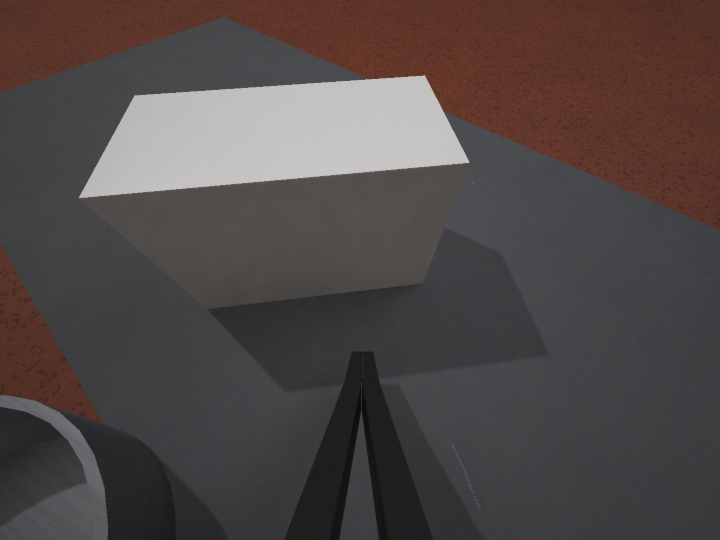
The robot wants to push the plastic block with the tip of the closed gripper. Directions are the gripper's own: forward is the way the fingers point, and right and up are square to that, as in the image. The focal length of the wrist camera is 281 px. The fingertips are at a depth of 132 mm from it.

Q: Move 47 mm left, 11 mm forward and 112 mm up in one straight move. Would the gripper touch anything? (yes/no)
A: yes

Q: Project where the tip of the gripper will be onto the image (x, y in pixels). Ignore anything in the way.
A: (247, 98)
